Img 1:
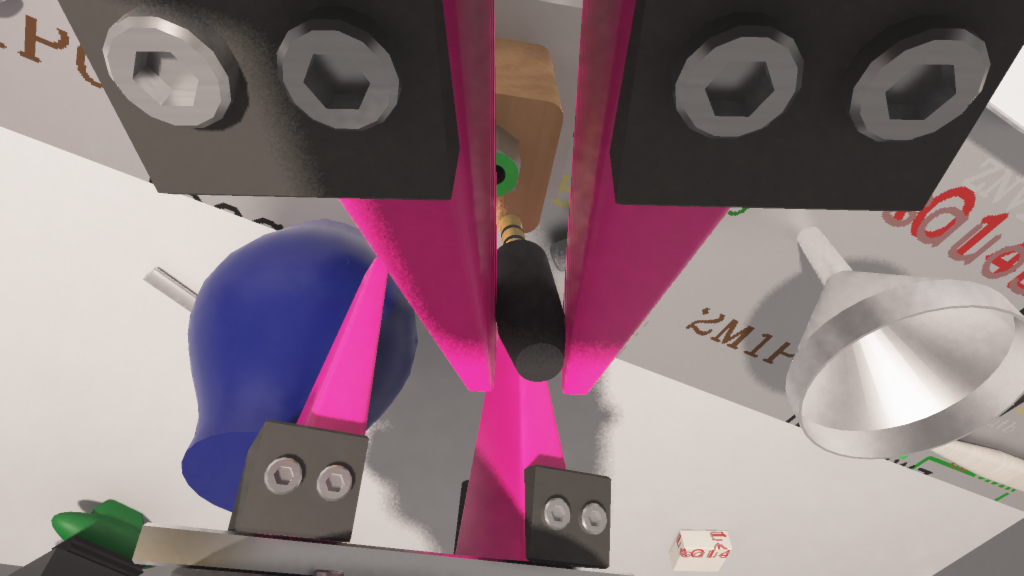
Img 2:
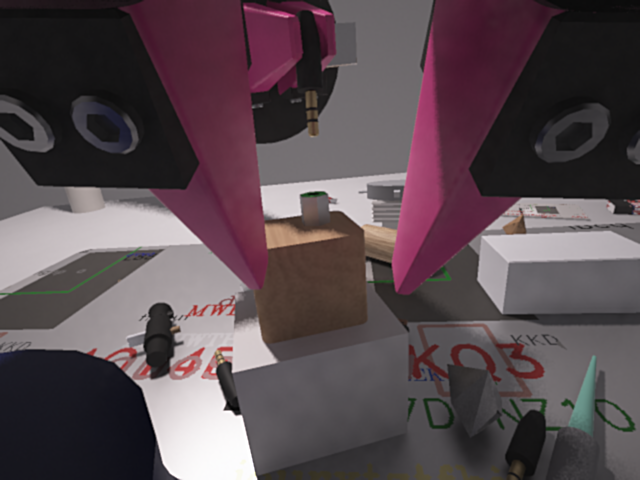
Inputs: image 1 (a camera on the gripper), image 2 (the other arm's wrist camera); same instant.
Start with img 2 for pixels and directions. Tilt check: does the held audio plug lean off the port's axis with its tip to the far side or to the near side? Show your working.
Tip at [313, 136]
30 mm back along its center line: [306, 35]
If it were straight, that would be at [304, 29]
The difference has a component of 4.1 px to the far side
At about 0.86 px/mm, that's 4.1 / 0.86 = 4.8 mm
Its tail end leans asin(4.8 / 30) = 9° that way, so its tip points to the near side
Answer: Near side

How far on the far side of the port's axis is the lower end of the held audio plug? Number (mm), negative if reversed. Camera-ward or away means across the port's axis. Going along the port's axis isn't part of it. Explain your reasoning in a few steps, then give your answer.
Img 2: tip at [313, 136], port at [313, 194]
Img 1: tip at [510, 223], port at [494, 174]
Let g be the gap along the axis, d the offset away from img 2's camera, and s the offset to the right in img 2
s ≈ 1.8 mm
In img 2 it looks 18.6 mm out along the axis: 0.98 g + 0.21 d = 18.6
In img 1 it looks 7.6 mm out along the axis: 0.48 g - 0.82 d + 0.3 s = 7.6
Solving: g = 18.5 mm, d = 2.2 mm
Answer: +2.2
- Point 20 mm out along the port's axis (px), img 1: [494, 237]
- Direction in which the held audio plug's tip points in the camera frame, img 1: [-0.09, -0.51, 0.85]
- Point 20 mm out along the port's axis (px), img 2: [307, 132]
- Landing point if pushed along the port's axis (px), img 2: [318, 192]
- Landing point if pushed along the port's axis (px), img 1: [508, 166]

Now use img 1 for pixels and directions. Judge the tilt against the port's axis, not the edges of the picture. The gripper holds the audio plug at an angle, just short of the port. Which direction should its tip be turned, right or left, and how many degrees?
Right, 4 degrees

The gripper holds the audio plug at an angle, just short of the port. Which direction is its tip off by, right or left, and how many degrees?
Left, 4 degrees
